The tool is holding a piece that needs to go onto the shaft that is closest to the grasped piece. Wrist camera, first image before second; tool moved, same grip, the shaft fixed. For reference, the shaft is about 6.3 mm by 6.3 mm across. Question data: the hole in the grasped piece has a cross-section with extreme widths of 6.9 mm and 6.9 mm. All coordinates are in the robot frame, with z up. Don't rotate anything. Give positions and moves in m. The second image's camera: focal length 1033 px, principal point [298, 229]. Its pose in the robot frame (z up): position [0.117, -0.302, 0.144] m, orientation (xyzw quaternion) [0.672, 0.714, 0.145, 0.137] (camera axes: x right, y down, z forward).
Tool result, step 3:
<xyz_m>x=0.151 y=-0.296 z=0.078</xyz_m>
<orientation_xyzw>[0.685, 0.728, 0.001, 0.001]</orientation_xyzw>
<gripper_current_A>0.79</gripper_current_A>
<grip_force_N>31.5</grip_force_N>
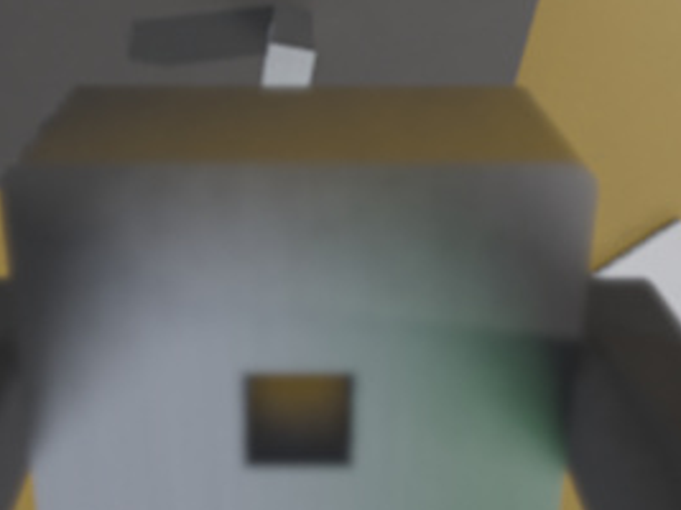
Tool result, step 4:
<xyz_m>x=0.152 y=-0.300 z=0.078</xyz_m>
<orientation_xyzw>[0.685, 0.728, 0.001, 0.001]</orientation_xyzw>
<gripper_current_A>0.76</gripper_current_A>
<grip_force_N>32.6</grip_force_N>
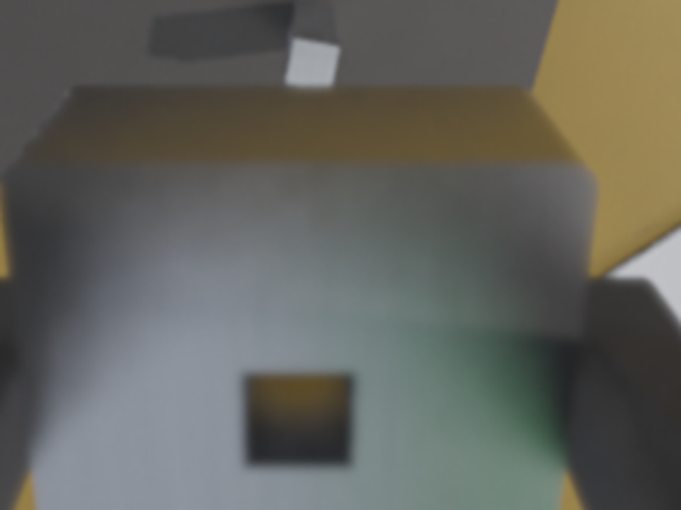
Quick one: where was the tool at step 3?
x=0.151 y=-0.296 z=0.078
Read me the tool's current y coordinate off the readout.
-0.300
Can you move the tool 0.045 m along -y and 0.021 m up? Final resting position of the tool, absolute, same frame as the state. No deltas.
x=0.152 y=-0.345 z=0.099
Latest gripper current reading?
0.76 A
